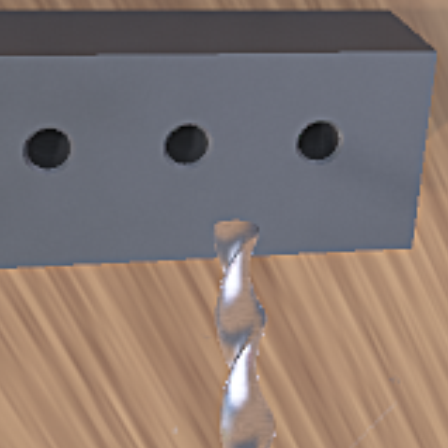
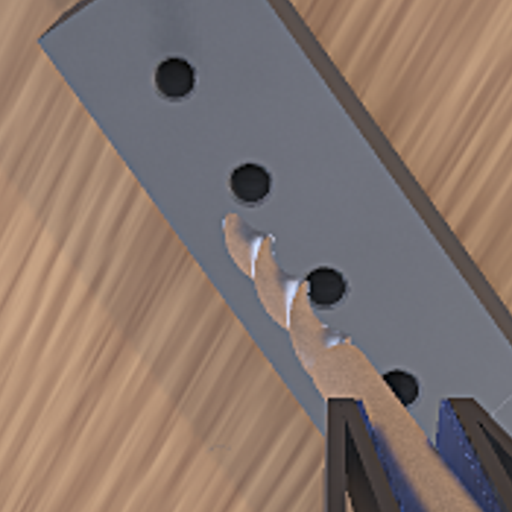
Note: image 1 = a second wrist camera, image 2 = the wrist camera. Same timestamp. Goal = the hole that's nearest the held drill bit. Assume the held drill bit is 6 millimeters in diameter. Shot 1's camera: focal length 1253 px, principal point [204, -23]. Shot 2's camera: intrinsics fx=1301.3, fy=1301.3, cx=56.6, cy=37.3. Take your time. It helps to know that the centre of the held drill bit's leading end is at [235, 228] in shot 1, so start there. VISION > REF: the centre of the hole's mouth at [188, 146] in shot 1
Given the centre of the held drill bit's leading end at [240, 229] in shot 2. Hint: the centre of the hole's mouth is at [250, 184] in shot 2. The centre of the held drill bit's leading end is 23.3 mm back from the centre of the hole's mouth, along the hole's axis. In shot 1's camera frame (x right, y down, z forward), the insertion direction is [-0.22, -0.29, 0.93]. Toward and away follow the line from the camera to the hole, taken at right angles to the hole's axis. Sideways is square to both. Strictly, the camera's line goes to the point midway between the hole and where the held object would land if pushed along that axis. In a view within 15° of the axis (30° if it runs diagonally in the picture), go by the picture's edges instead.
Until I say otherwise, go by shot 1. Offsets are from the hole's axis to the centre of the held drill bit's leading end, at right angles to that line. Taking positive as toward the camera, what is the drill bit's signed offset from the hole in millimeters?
-1.5 mm
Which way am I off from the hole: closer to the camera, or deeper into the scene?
Deeper into the scene.
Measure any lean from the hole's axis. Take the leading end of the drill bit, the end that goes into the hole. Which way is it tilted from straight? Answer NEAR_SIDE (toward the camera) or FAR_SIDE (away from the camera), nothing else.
NEAR_SIDE
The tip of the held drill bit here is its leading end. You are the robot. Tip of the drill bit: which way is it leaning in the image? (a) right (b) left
a
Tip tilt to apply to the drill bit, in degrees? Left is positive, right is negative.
+15.9°
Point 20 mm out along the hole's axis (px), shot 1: [220, 210]
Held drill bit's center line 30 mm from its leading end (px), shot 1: [247, 422]
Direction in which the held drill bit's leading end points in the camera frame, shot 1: [-0.02, -0.52, 0.86]
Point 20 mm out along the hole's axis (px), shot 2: [241, 232]
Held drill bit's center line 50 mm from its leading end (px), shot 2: [368, 411]
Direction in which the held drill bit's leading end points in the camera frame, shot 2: [-0.11, -0.21, 0.97]
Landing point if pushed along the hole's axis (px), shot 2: [249, 174]
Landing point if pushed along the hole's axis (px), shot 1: [196, 152]
